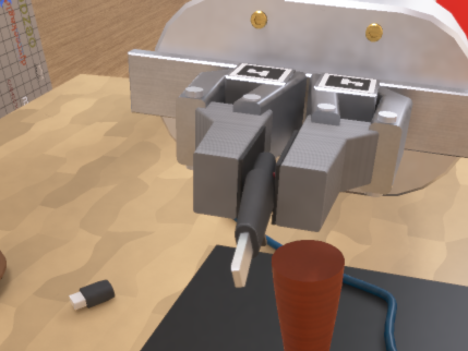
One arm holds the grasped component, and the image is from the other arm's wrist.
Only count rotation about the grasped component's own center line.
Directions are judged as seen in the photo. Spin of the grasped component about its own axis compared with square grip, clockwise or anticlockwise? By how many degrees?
13.4 deg anticlockwise
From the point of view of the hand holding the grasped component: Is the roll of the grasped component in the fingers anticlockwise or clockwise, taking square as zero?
clockwise
